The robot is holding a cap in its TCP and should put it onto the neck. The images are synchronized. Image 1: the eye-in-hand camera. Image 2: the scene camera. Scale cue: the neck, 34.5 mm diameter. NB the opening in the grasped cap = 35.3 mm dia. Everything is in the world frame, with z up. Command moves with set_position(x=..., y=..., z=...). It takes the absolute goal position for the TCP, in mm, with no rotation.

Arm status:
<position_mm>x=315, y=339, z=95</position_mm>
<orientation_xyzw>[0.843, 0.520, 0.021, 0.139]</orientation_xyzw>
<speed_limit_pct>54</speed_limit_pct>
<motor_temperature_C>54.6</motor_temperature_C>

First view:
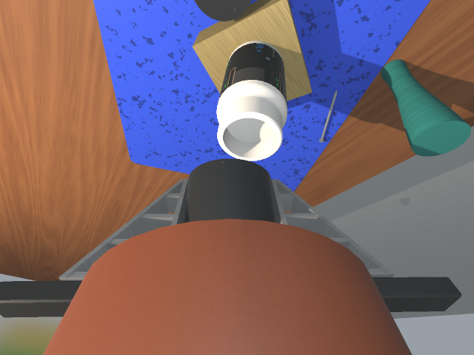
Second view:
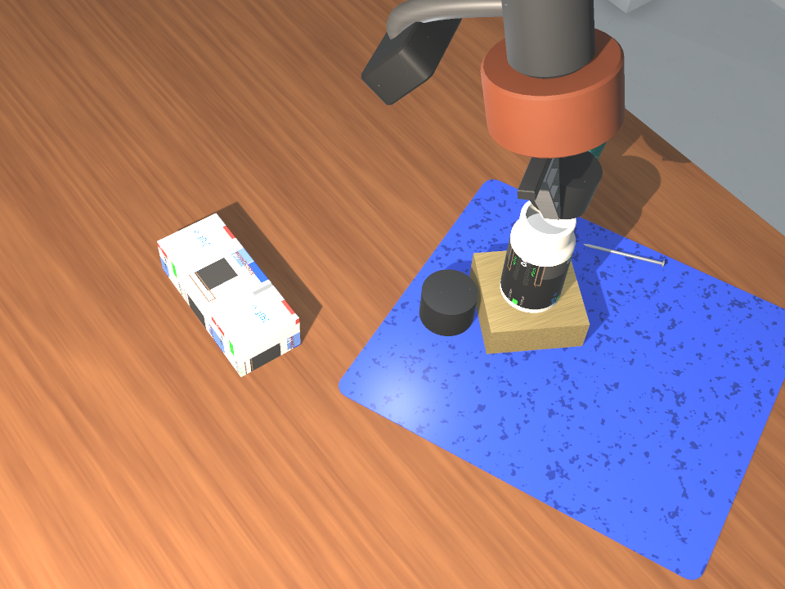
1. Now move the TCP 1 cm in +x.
set_position(x=325, y=339, z=95)
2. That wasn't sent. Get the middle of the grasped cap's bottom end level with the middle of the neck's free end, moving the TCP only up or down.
set_position(x=315, y=339, z=68)
